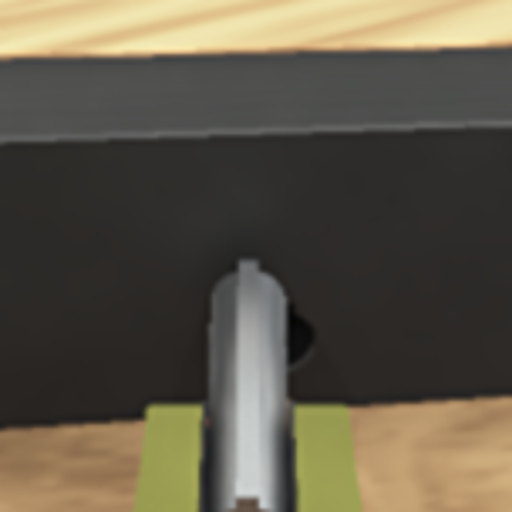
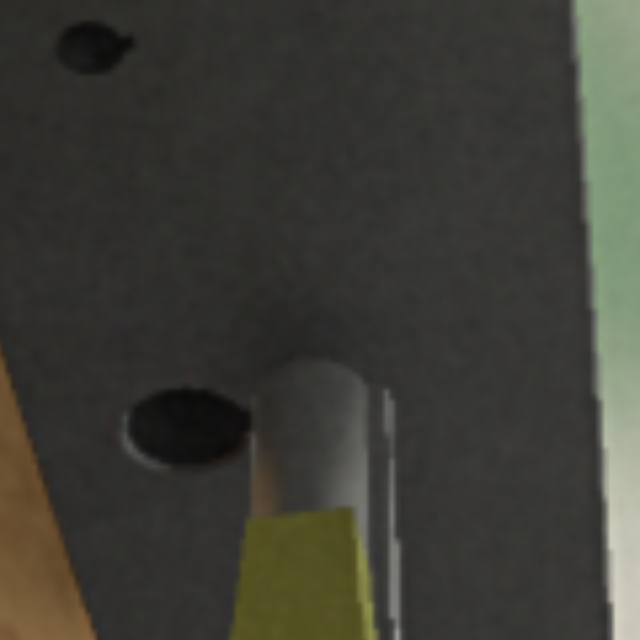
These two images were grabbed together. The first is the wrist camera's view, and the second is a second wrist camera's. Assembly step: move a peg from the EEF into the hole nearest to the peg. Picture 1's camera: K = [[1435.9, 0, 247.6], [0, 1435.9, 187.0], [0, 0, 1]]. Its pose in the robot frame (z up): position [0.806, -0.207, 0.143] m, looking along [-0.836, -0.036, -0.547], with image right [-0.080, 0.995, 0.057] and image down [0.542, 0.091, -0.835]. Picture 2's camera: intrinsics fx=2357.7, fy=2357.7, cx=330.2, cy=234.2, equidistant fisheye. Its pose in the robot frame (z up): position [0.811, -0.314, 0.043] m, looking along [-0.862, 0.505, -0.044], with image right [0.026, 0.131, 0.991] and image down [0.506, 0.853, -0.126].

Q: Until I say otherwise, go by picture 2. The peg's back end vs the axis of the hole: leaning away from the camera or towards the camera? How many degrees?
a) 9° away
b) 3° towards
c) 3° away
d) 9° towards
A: d

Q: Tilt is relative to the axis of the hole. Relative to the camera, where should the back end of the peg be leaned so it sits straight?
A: Away from the camera

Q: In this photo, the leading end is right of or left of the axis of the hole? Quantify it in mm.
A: right, 10 mm

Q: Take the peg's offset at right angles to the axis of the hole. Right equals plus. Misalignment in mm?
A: 10 mm

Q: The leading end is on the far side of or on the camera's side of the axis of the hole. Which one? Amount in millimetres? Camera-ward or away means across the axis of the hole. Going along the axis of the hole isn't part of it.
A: camera's side, 7 mm

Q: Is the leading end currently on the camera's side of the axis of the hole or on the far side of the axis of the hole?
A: camera's side

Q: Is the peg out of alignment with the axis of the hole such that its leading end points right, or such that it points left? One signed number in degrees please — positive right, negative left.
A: 3
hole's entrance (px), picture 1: (278, 343)
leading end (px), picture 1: (248, 298)
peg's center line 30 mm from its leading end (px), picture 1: (248, 474)
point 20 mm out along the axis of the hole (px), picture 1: (307, 448)
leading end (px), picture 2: (312, 405)
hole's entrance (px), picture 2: (186, 432)
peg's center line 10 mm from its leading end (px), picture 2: (311, 491)
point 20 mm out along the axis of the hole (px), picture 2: (190, 633)
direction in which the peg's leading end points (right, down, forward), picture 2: [0.00, -0.58, 0.82]
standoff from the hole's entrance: 4 mm
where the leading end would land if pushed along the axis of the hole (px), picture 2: (309, 371)
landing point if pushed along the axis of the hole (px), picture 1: (243, 281)
